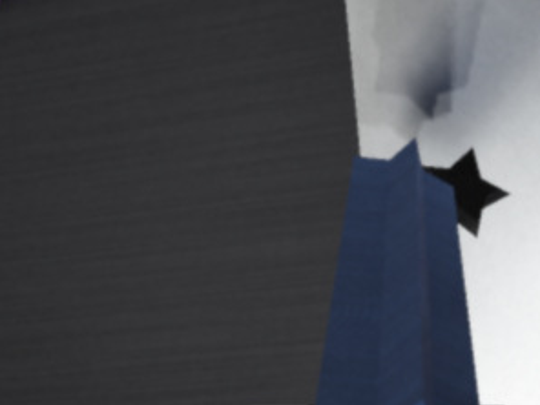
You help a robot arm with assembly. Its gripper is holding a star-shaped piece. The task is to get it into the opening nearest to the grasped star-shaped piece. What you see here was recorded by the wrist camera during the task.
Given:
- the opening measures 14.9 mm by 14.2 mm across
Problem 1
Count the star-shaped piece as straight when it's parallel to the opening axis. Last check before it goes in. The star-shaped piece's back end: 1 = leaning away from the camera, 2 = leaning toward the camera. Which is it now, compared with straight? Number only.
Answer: 2
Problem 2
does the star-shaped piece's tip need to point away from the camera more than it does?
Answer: no
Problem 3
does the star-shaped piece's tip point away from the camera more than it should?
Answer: yes
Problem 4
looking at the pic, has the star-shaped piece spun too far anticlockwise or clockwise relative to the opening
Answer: clockwise
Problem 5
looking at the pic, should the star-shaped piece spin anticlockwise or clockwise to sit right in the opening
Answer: anticlockwise
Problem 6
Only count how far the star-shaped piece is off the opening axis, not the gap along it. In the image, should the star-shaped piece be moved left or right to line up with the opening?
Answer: Right
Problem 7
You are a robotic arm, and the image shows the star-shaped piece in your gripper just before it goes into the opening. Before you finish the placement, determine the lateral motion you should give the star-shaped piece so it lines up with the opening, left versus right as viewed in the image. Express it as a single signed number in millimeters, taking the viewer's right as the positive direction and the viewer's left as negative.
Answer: +8 mm
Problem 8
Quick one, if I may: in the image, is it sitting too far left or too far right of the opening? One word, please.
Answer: left
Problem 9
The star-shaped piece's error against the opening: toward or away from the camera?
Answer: Toward
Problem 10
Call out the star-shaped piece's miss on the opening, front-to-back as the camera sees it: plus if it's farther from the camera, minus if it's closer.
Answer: -3 mm
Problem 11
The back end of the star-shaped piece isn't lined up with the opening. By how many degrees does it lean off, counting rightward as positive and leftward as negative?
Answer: +7°
